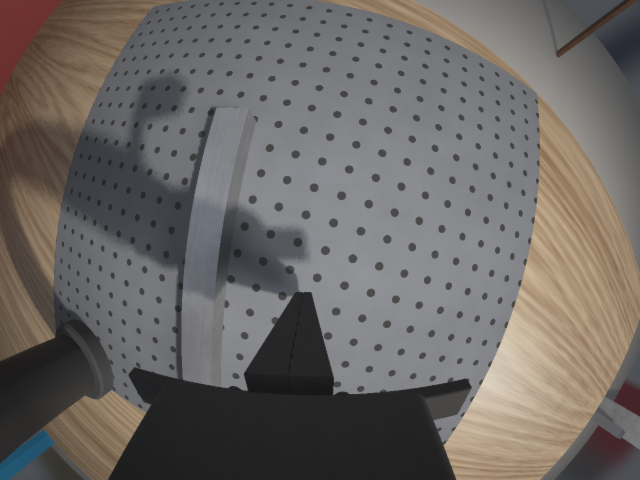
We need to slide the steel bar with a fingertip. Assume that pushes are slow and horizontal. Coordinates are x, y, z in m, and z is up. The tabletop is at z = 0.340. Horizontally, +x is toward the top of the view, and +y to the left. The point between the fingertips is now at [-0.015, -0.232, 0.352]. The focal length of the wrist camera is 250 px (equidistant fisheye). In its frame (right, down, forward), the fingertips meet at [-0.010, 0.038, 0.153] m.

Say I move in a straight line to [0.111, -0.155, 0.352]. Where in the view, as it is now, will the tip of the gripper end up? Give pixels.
[199, 118]

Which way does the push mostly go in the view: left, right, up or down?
up

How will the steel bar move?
It slides, and turns counterclockwise by about 15° (seen from above).
